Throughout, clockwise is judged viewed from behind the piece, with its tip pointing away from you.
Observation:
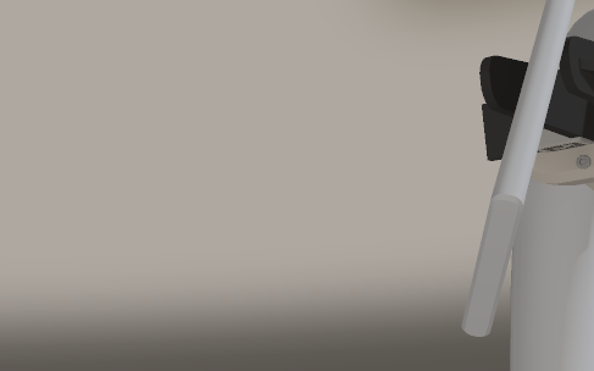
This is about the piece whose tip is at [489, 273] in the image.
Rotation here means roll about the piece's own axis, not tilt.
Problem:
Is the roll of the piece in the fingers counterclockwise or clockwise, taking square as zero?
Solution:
Counterclockwise
